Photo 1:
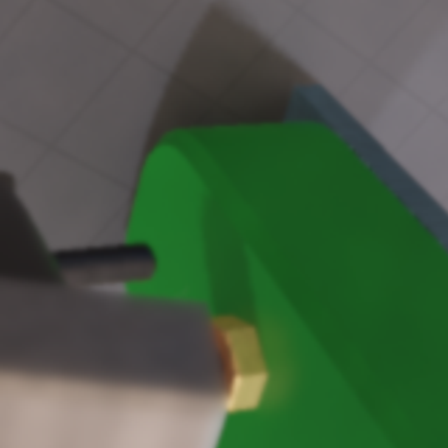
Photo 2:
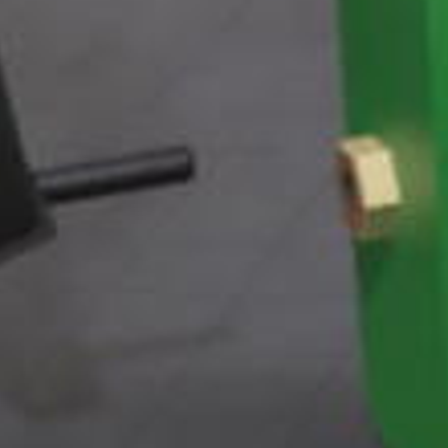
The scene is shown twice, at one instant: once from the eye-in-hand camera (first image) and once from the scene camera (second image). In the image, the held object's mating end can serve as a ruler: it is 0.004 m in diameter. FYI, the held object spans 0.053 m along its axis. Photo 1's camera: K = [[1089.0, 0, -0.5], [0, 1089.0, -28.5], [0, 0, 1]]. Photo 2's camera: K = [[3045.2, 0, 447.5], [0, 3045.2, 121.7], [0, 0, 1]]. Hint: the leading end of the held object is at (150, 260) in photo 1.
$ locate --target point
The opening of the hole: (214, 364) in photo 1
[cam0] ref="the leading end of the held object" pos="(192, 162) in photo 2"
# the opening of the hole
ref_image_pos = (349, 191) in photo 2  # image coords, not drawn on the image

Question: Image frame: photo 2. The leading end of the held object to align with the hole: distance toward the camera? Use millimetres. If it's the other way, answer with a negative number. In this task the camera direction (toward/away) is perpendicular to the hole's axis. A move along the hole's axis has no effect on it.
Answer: 16.1
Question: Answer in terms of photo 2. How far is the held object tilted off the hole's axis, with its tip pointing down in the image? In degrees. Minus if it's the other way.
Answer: -0.6
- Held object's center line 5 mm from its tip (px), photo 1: (108, 264)
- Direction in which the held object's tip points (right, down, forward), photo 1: [0.95, -0.01, 0.31]
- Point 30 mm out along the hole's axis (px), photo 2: (60, 239)
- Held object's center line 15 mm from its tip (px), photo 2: (53, 185)
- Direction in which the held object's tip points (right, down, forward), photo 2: [0.94, -0.16, 0.29]
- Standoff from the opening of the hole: 12.1 mm
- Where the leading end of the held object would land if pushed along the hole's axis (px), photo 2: (302, 144)
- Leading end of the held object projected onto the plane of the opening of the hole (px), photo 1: (249, 250)
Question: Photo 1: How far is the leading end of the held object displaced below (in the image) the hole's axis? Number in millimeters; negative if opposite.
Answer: -11.8
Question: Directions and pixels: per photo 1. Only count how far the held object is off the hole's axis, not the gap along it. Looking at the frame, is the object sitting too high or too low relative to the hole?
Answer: Too high
